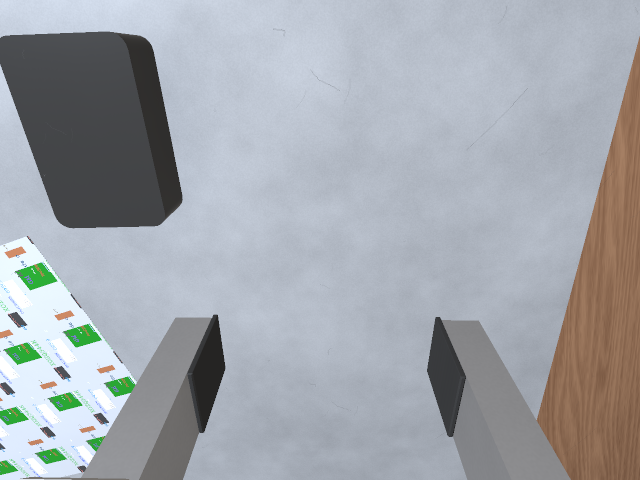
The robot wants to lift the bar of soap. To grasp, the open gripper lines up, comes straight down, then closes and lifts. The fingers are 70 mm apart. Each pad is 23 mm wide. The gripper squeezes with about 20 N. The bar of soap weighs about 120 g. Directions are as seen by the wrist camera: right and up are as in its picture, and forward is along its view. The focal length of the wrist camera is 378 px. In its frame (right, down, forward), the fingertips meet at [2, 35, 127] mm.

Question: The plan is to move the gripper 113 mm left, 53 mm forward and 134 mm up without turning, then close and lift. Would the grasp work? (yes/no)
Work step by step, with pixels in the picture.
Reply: Open fingertips: [12, 31] and [158, 30]
Their height above the table: 8 mm
Way in: clear.
The fingers overlap it by 19 mm from their tips.
Width at the pads: 58 mm
Once gripped, the pads press on it head-on.
Weight: about 120 g
Center of mass: [102, 135], 43 mm horizontally from the middle of where it's gripped
The pads can hold that.
Answer: yes

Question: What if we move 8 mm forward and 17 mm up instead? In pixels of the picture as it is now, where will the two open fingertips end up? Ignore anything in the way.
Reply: [227, 289] and [424, 291]

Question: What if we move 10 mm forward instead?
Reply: [229, 334] and [422, 336]

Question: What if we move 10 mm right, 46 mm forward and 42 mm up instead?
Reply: [268, 222] and [422, 223]

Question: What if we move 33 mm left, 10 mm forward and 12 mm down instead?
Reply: [139, 367] and [331, 369]

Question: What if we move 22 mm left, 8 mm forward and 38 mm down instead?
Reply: [165, 442] and [360, 445]

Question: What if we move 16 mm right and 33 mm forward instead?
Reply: [280, 321] and [446, 322]

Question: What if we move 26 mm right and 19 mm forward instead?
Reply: [303, 328] and [485, 330]

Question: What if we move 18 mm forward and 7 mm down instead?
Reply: [234, 346] and [416, 348]
